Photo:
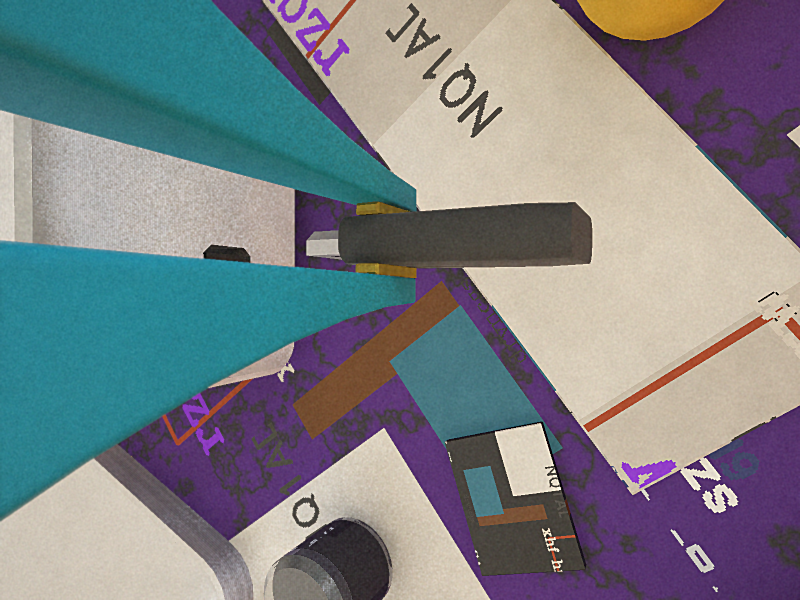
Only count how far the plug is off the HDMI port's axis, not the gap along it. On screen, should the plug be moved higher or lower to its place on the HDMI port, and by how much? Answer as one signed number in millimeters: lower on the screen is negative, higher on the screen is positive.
-1 mm
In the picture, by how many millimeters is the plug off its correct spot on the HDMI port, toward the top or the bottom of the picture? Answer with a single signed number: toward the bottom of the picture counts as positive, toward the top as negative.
-1 mm
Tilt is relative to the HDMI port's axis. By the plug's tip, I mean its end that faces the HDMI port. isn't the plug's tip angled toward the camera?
no
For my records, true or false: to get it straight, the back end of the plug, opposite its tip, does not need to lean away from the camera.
False
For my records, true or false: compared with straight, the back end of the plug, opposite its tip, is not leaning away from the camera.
True
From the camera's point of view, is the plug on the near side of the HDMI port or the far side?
The near side.
